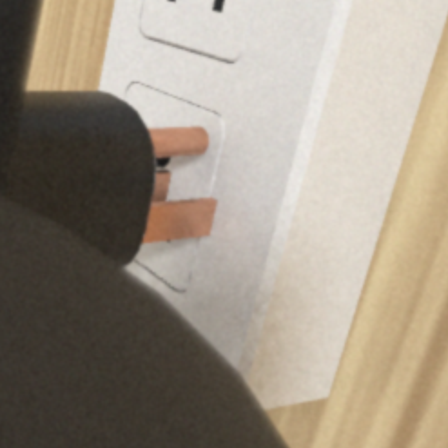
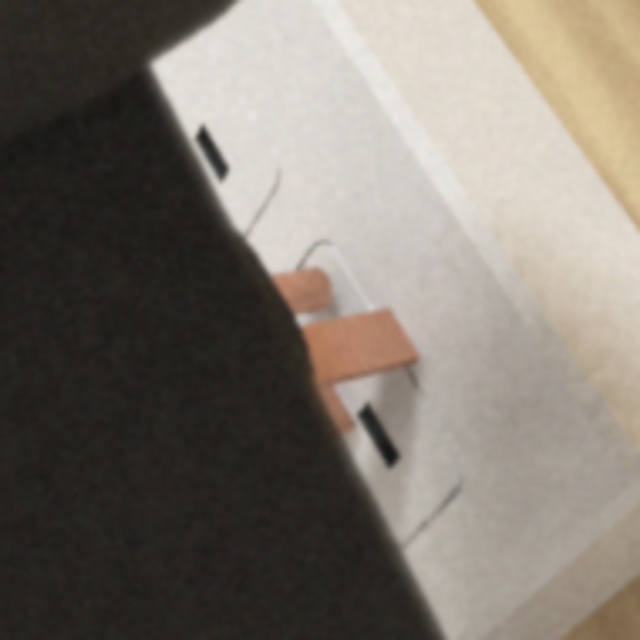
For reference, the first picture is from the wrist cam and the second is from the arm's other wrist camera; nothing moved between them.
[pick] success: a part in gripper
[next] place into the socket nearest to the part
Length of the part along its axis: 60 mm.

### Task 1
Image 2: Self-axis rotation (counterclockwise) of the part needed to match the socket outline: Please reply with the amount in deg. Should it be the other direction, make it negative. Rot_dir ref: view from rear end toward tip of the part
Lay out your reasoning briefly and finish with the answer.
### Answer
Across its tip, its midline runs from (309, 271) to (386, 394)
Matched to the socket, that would run from (307, 273) to (388, 392)
So it's rolled about 3° clockwise
Final answer: 3

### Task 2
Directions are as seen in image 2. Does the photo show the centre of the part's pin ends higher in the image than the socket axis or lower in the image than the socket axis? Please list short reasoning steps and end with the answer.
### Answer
Tip at (347, 332), socket at (328, 431)
Gap along the axis ≈ 0.8 mm
Pushed straight in, it lands at (352, 331)
Its miss has a component of 94.7 px up in the image
Scale that way ≈ 9.23 px/mm
Offset = 94.7 / 9.23 = 10.3 mm
Final answer: higher

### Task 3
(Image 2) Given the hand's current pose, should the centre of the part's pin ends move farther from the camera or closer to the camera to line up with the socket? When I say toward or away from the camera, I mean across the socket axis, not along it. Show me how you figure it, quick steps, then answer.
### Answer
Image 2: tip at (347, 332), socket at (328, 431)
Image 1: tip at (195, 173), socket at (155, 182)
Let g be the gap along the axis, d the offset away from image 2's camera, and s the offset downward in image 2
s ≈ -10.3 mm
In image 2 it looks -3.9 mm out along the axis: 0.77 g + 0.64 d + 0.03 s = -3.9
In image 1 it looks -1.6 mm across the axis (down is positive): -0.76 d + 0.65 s = -1.6
Solving: g = 0.9 mm, d = -6.7 mm
Final answer: farther

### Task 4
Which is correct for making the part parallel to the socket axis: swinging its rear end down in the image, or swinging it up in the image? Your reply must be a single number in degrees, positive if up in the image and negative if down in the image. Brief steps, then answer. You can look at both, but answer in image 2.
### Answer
Tip at (347, 332)
10 mm back along its center line: (277, 347)
If it were straight, that would be at (274, 342)
The difference has a component of 5.7 px down in the image
At about 9.85 px/mm, that's 5.7 / 9.85 = 0.6 mm
Its rear end leans asin(0.6 / 10) = 3° that way, so its tip points up in the image
Final answer: 3
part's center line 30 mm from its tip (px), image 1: (38, 184)
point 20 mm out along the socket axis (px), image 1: (60, 182)
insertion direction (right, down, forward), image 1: [0.87, 0.00, 0.49]
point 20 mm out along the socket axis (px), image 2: (181, 459)
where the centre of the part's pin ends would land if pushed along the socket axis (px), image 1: (198, 173)

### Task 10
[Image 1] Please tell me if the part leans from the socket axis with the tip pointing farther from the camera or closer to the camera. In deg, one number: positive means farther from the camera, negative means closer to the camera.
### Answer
-1
